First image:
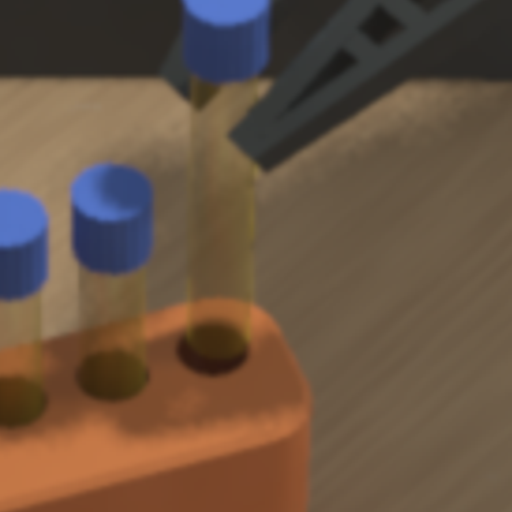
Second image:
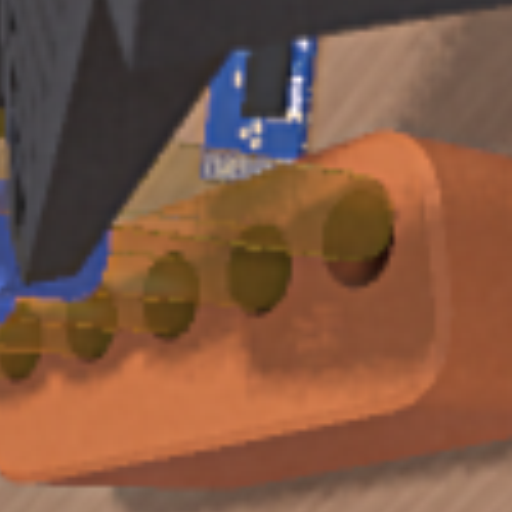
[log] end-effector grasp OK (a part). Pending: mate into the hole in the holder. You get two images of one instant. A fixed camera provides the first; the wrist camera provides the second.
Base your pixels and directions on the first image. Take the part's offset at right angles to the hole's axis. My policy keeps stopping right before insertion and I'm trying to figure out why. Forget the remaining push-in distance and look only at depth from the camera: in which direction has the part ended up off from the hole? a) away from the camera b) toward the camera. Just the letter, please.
a
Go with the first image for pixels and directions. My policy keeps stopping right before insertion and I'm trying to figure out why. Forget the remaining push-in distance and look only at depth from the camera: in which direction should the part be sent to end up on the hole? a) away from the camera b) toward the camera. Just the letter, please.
b
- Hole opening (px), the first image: (212,350)
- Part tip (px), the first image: (218,338)
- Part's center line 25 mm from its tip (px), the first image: (221,224)
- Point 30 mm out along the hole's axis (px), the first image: (215,212)
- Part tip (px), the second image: (365,219)
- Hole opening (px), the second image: (357,239)
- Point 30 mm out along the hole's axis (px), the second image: (159,210)
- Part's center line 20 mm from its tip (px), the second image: (238,198)
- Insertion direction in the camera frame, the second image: [0.82, 0.10, 0.57]
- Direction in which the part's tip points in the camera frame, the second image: [0.82, 0.10, 0.57]
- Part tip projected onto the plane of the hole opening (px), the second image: (366,219)
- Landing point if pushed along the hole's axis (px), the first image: (218,339)
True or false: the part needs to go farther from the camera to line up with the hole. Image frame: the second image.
True
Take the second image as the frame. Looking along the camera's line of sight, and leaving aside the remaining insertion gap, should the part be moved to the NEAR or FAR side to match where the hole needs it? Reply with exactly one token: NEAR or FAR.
FAR
